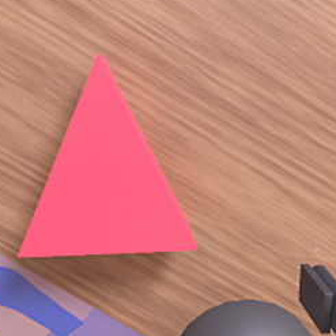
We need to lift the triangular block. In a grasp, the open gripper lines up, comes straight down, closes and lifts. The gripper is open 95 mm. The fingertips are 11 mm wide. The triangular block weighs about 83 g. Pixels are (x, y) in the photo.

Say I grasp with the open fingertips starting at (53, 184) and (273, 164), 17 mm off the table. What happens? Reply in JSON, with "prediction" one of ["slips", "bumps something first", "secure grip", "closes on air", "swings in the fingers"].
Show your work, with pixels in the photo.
Way in: a finger hits the triangular block at (44, 206).
Answer: {"prediction": "bumps something first"}
